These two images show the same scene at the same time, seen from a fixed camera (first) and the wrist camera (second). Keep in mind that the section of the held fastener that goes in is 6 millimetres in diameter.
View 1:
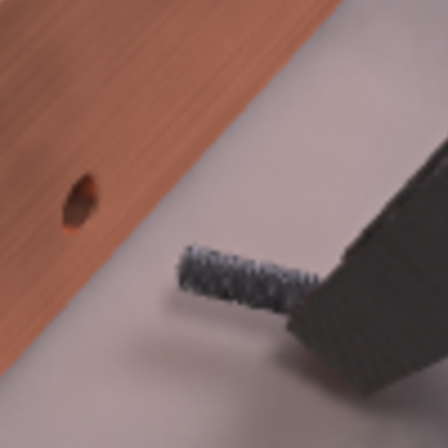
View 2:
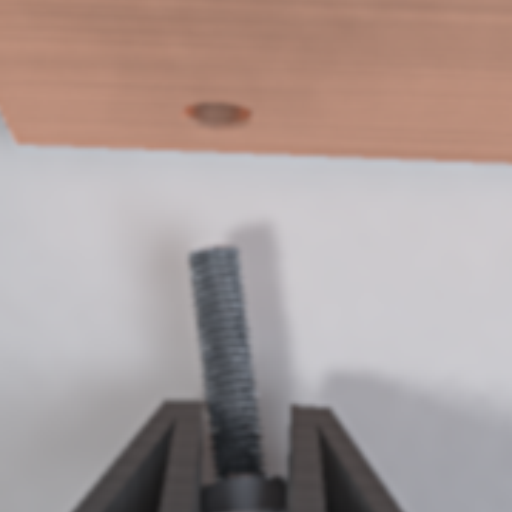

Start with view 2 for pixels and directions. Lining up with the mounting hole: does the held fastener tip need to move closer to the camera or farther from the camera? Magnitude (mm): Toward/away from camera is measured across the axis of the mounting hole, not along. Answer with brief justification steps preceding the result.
View 2: tip at (213, 251), mounting hole at (217, 116)
View 1: tip at (185, 267), mounting hole at (82, 204)
Let g be the gap along the axis, d the offset away from view 2's camera, and s the offset to the right in view 2
s ≈ 0.3 mm
In view 2 it looks 14.9 mm out along the axis: 0.94 g + 0.35 d = 14.9
In view 1 it looks 2.7 mm across the axis (down is positive): 0.66 d - 0.75 s = 2.7
Solving: g = 14.2 mm, d = 4.4 mm
So: Closer, 4.4 mm

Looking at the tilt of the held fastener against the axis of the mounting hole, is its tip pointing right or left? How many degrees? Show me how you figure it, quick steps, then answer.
Tip at (213, 251)
20 mm back along its center line: (235, 434)
If it were straight, that would be at (204, 435)
The difference has a component of 31.0 px right
At about 9.49 px/mm, that's 31.0 / 9.49 = 3.3 mm
Its back end leans asin(3.3 / 20) = 9° that way, so its tip points left
So: Left, 9°
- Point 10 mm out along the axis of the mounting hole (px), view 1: (151, 231)
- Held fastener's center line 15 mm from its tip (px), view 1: (300, 294)
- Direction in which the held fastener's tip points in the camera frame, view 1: [-0.96, -0.22, 0.17]
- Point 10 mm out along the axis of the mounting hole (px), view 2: (213, 203)
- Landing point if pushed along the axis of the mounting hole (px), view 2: (219, 130)
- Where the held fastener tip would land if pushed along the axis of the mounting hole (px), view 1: (86, 230)

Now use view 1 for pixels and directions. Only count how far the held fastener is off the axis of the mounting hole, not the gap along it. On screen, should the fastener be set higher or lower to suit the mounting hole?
higher

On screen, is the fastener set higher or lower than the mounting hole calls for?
lower
